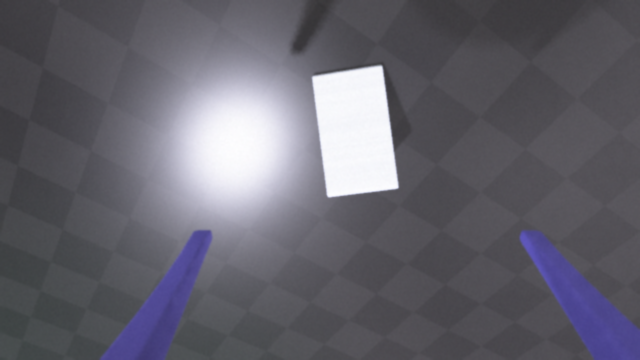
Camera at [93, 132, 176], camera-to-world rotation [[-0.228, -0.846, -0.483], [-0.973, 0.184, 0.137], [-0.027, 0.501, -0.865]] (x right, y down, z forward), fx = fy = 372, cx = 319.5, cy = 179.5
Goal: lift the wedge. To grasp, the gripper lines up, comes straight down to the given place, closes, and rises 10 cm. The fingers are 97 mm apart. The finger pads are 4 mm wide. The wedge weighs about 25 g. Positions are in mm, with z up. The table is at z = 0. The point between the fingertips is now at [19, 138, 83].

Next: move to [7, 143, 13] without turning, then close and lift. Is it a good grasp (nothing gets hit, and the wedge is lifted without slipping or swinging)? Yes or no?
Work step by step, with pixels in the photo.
Open fingertips: [249, 166] and [445, 166]
Their height above the table: 13 mm
Way in: clear.
The fingers overlap it by 18 mm from their tips.
Width at the pads: 31 mm
Once gripped, the pads press on it head-on.
Weight: about 25 g
Center of mass: [355, 139], 14 mm horizontally from the middle of where it's gripped
The pads can hold that.
Answer: Yes
